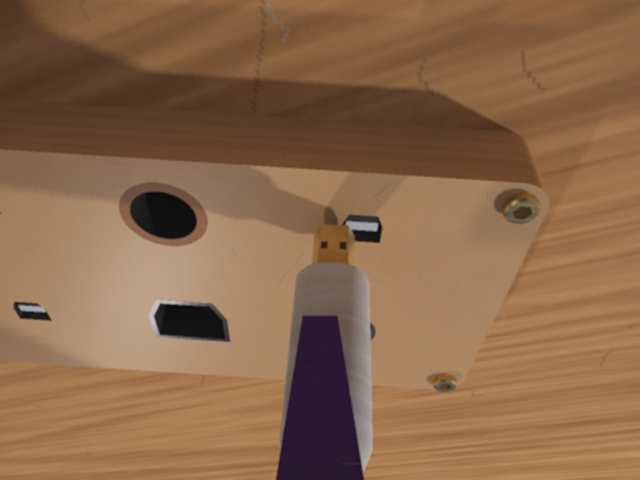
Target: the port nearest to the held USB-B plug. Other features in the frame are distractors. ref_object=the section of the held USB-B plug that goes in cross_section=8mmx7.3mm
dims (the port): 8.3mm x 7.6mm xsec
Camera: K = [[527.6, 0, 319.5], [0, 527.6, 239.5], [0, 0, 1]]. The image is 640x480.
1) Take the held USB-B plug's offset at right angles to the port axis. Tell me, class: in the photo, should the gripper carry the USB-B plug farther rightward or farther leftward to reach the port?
It should carry it farther rightward.
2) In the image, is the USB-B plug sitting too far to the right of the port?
No
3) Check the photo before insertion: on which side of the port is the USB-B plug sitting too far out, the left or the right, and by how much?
The left, 5.5 mm
